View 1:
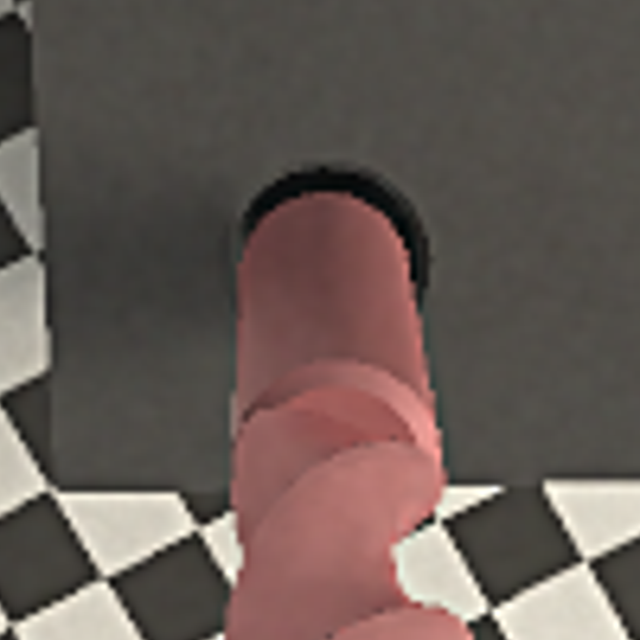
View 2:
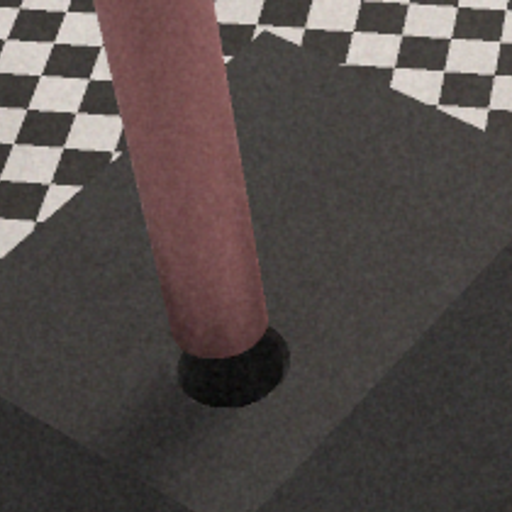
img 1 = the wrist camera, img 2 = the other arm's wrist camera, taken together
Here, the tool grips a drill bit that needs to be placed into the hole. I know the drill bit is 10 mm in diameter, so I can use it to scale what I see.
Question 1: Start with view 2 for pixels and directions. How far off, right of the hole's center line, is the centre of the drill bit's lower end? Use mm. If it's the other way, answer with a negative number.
-0.3
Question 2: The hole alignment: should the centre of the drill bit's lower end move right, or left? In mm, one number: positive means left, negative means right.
-0.3
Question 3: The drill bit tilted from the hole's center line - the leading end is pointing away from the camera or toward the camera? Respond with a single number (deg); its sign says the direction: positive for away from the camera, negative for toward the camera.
-3
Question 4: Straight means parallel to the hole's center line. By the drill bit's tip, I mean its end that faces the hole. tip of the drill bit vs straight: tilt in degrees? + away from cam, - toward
-3°
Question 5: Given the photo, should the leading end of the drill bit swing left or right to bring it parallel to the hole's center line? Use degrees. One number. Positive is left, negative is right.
1
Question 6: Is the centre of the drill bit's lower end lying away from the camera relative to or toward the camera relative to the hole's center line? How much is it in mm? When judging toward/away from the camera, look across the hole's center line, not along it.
Away, 0.4 mm
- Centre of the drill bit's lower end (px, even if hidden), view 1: [324, 272]
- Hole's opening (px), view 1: [325, 262]
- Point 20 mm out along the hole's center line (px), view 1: [318, 352]
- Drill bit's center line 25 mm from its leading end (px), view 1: [330, 367]
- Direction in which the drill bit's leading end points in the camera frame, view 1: [-0.05, -0.27, 0.96]
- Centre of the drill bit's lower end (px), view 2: [220, 330]
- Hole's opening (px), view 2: [229, 362]
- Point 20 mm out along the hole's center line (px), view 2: [204, 223]
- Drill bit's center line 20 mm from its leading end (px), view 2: [189, 177]
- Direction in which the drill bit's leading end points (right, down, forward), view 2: [0.05, 0.60, 0.80]
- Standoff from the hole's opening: 4.5 mm
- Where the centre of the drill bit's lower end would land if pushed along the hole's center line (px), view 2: [226, 360]
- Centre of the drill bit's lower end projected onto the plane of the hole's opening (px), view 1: [326, 253]
